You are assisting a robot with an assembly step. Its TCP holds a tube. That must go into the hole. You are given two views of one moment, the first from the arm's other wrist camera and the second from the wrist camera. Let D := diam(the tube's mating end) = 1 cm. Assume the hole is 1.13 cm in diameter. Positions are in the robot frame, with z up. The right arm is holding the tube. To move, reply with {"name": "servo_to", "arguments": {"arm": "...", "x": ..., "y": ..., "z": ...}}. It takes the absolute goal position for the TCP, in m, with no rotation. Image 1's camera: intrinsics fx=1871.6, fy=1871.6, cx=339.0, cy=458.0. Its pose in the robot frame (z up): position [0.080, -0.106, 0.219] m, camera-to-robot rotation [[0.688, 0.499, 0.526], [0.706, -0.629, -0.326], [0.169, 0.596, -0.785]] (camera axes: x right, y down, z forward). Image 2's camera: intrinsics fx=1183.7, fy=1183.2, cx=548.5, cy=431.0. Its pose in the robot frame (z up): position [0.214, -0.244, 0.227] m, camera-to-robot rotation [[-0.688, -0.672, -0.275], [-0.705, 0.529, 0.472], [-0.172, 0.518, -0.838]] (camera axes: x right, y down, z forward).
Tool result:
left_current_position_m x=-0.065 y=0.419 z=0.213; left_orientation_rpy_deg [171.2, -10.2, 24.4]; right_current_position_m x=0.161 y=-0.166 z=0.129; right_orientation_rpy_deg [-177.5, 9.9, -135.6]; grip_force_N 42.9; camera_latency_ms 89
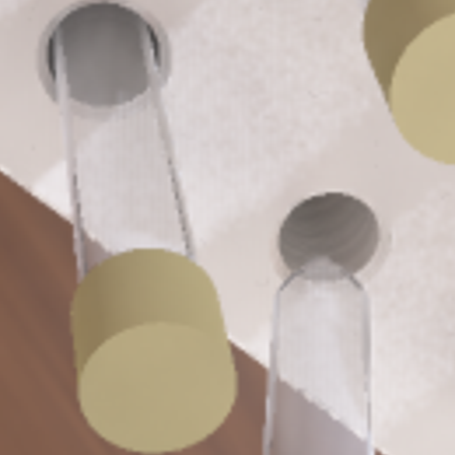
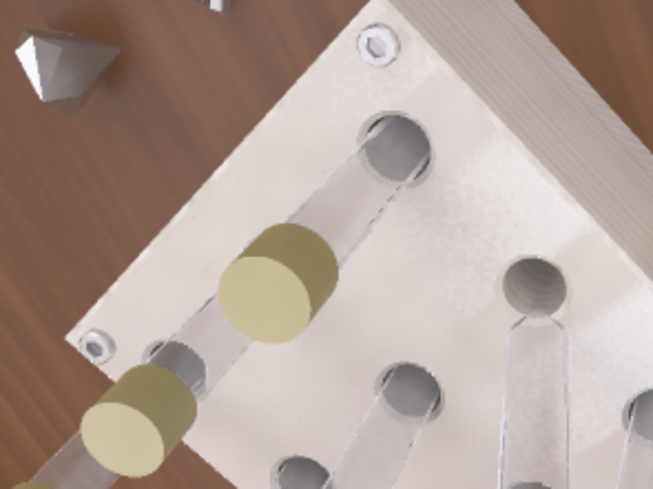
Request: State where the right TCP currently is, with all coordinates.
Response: x=0.161 y=-0.166 z=0.129
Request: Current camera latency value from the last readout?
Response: 89 ms
